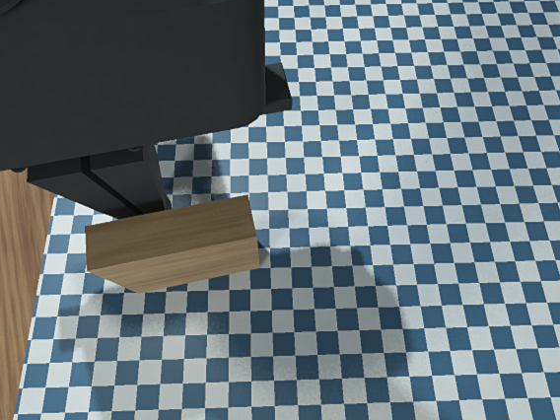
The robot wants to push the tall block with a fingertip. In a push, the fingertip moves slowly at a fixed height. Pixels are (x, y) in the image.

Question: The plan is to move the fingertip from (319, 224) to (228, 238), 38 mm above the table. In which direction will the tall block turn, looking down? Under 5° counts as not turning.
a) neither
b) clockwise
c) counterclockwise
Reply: a
